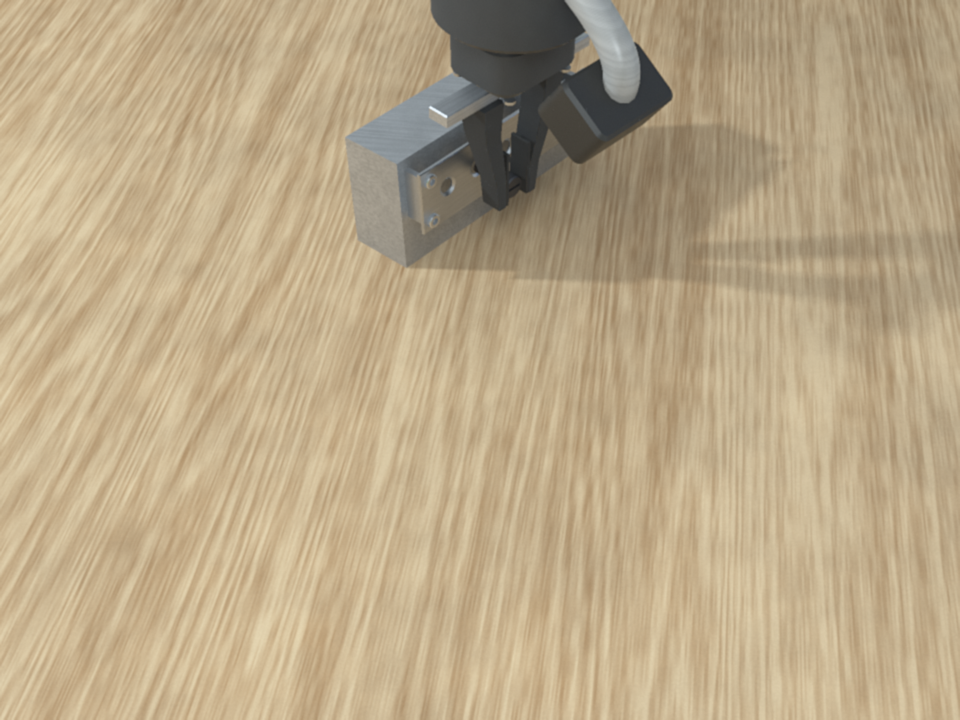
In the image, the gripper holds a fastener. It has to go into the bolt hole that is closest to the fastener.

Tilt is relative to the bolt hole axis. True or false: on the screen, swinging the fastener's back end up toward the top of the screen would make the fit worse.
False
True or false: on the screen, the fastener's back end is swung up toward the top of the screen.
False
